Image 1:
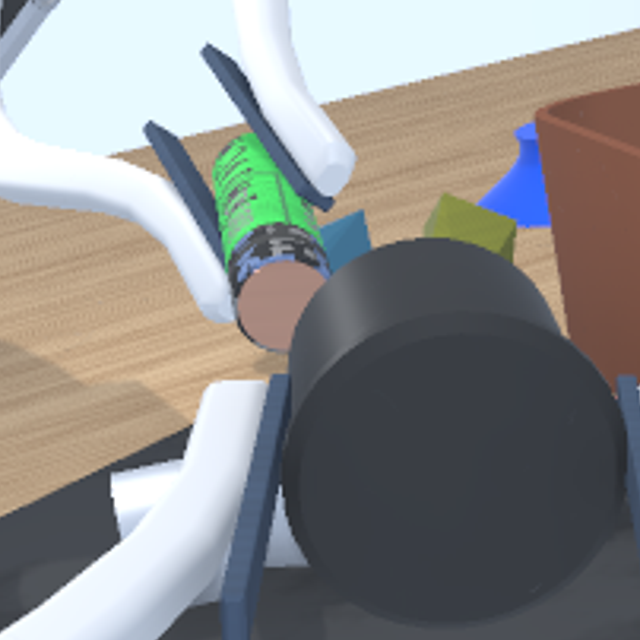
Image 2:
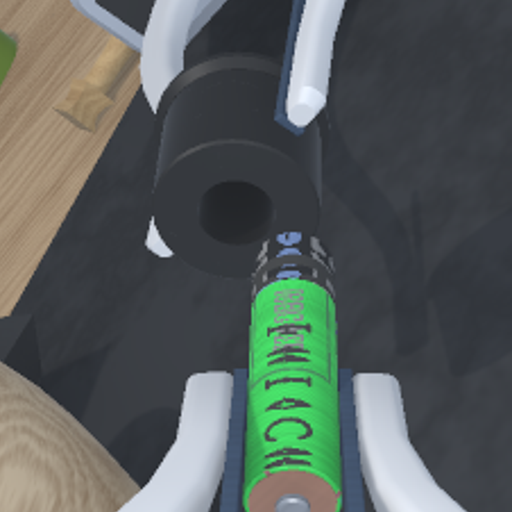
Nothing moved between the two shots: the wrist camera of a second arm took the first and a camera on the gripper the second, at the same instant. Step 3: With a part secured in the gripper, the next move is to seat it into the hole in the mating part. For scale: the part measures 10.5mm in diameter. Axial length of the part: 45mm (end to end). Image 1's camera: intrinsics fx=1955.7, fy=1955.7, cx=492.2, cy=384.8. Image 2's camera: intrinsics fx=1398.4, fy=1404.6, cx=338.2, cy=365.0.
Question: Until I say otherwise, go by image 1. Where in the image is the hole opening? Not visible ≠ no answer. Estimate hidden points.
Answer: [425, 367]
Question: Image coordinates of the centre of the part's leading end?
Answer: [285, 305]
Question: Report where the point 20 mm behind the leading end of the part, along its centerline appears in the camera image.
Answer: [271, 239]
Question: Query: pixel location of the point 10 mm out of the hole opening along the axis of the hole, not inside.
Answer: [413, 327]
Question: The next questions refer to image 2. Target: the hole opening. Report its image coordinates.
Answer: [236, 213]
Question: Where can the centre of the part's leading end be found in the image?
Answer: [293, 264]
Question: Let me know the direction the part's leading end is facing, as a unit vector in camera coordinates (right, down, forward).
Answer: [-0.02, -0.63, 0.78]
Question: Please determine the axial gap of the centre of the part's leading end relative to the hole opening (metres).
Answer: 0.0224 m
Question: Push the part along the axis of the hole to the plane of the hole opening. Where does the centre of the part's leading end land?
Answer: [295, 169]
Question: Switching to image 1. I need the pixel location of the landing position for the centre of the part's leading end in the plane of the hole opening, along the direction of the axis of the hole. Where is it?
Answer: [297, 393]
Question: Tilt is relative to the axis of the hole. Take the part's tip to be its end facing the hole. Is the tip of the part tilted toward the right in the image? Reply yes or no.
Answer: yes
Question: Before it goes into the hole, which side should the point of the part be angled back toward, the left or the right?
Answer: It should be angled back toward the left.
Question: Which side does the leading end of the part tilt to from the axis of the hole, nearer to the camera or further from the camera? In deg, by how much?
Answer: further, 1°
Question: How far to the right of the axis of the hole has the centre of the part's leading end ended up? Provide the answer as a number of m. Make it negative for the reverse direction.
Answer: -0.0116
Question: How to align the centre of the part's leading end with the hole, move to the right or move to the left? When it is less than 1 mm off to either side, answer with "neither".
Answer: right
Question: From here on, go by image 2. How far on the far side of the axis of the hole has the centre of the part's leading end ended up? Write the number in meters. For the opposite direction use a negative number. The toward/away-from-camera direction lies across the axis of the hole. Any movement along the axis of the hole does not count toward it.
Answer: -0.0081
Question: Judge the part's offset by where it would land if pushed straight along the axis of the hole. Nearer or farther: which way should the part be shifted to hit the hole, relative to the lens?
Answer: Farther
